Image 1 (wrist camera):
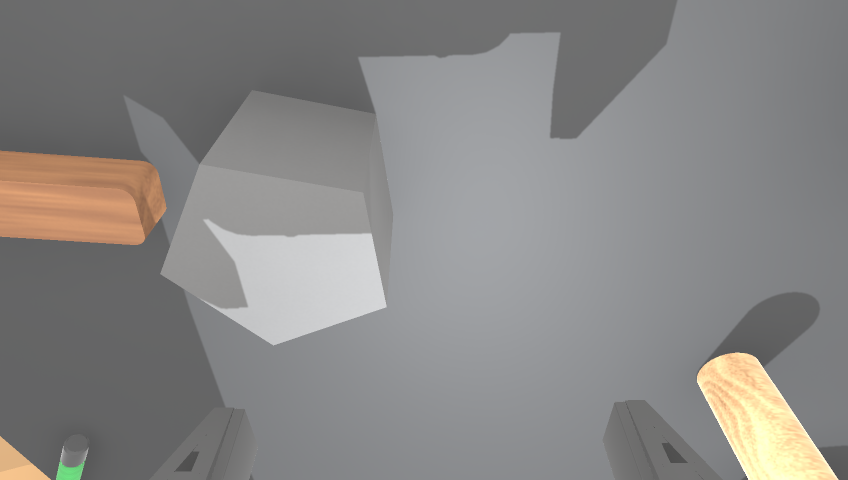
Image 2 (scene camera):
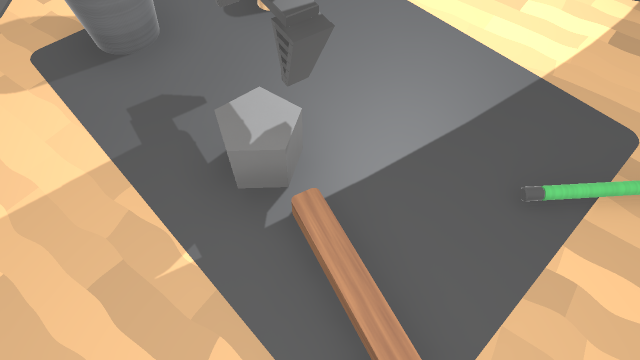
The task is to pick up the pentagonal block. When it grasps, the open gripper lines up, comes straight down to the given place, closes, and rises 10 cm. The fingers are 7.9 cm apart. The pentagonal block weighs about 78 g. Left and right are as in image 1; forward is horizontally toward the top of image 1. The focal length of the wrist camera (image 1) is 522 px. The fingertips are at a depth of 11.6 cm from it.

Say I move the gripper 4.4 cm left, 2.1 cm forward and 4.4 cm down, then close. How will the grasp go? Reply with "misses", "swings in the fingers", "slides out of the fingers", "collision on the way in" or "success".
success

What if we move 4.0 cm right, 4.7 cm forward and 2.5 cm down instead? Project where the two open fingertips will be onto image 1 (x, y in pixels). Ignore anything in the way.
[432, 185] and [813, 177]
